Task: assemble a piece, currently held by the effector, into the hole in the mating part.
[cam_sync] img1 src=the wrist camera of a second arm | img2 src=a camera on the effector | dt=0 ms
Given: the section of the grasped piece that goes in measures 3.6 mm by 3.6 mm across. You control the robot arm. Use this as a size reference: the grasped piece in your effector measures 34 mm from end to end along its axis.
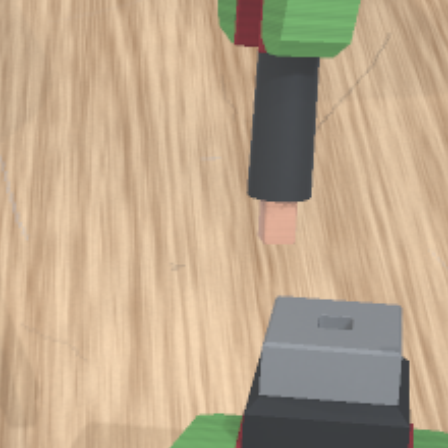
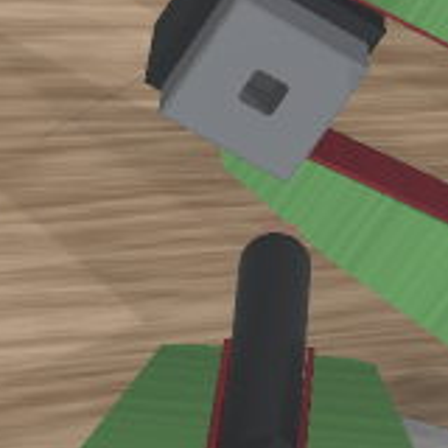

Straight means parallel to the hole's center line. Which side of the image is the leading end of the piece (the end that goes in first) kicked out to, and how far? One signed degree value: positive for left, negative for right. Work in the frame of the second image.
-2°
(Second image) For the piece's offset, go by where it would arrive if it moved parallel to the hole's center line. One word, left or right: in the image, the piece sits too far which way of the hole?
right
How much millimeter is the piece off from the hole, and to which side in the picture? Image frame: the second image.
1.8 mm to the right
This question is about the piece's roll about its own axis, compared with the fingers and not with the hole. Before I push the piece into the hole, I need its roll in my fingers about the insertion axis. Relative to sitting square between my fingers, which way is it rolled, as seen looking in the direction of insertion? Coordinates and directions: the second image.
Clockwise
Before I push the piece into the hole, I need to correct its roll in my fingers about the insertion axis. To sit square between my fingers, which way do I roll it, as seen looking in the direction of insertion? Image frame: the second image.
Counterclockwise
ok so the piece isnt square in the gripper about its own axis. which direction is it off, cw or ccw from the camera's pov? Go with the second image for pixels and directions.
cw
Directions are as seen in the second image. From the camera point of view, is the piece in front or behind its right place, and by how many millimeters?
Behind, 9.5 mm
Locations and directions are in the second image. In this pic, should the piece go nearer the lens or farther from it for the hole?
Nearer
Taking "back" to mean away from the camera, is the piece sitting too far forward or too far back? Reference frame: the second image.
too far back
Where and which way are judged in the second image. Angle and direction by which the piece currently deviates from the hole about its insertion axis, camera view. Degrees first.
18° counterclockwise
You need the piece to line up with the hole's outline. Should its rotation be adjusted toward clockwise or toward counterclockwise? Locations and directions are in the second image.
It should be adjusted toward clockwise.
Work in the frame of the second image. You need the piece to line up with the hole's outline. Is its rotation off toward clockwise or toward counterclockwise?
It's off toward counterclockwise.
